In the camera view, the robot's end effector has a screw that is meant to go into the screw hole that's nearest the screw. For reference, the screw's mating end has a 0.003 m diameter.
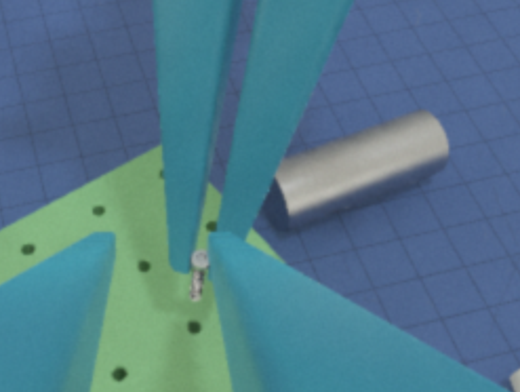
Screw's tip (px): (195, 295)
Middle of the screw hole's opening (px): (194, 326)
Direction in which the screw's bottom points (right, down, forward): [-0.03, 0.50, 0.87]
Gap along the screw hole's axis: 10.3 mm
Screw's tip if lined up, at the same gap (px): (195, 306)
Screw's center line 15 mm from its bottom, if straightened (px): (196, 262)
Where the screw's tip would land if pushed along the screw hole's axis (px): (194, 316)
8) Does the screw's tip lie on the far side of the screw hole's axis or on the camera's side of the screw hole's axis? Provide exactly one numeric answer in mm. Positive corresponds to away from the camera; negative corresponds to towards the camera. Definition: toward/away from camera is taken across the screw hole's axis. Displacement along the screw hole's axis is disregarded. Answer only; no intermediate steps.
+3.0
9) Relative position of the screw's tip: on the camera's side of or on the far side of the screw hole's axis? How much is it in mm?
Far side, 3.0 mm
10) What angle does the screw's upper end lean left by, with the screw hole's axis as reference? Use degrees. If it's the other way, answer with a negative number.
-3
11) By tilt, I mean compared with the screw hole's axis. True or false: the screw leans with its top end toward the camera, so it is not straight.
True
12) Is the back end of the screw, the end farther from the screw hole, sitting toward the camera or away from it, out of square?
Toward the camera
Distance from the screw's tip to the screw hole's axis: 3.0 mm
